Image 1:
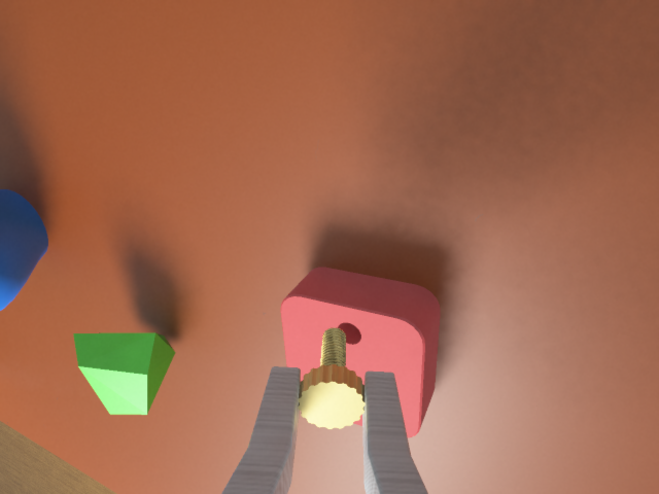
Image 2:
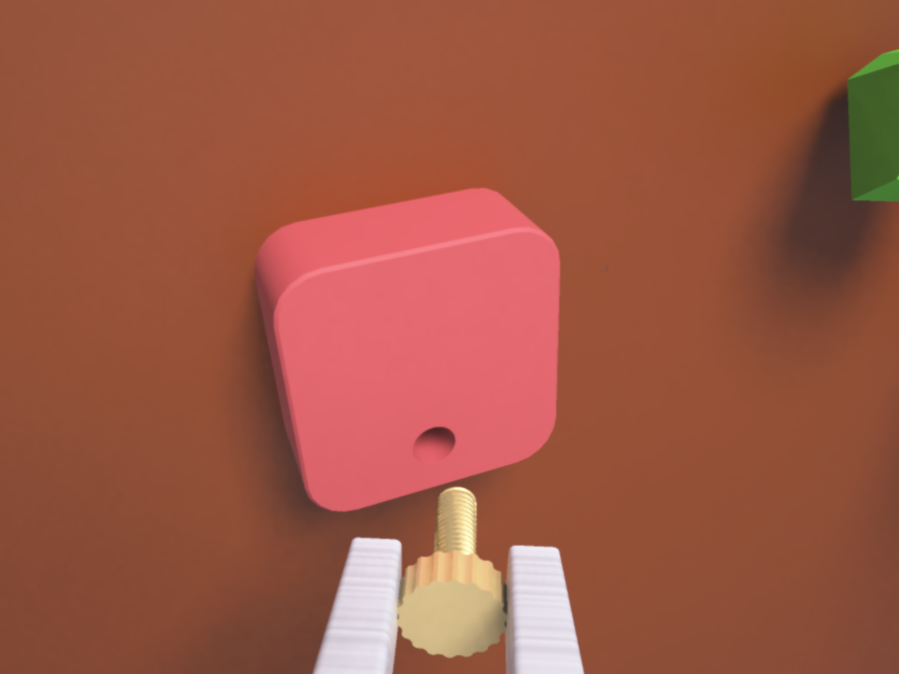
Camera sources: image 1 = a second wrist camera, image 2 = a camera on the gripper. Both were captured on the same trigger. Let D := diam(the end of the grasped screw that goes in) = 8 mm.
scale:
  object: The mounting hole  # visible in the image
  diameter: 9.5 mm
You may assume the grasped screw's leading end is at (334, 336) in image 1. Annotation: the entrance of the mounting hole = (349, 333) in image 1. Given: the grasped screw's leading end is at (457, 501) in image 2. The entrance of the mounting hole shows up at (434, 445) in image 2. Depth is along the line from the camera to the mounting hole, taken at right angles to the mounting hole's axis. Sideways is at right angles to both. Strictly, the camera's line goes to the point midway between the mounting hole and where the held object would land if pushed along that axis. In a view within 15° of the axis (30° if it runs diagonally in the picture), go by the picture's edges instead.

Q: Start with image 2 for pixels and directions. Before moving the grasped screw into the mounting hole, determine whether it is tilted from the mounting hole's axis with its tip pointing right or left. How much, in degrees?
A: 20.5° right
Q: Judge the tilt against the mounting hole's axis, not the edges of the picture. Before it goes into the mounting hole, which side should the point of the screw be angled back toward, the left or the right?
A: It should be angled back toward the left.
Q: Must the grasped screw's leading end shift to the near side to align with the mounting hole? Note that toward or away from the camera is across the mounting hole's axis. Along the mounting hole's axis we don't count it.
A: Yes
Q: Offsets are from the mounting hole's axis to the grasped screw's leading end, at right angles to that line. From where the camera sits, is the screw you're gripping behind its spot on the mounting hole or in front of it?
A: Behind
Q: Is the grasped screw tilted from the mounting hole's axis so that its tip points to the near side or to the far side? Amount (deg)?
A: 10.1° to the far side
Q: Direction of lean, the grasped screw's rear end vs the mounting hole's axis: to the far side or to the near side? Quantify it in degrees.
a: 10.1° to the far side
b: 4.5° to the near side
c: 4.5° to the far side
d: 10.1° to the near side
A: d
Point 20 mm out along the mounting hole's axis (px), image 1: (325, 368)
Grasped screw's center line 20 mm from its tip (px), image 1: (332, 379)
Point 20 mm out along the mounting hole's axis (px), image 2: (469, 508)
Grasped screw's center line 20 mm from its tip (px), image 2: (453, 575)
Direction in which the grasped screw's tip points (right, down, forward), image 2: [0.04, -0.50, 0.86]
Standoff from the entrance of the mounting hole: 10.8 mm
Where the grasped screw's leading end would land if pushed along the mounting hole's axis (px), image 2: (438, 468)
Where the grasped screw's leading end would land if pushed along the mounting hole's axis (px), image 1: (346, 318)
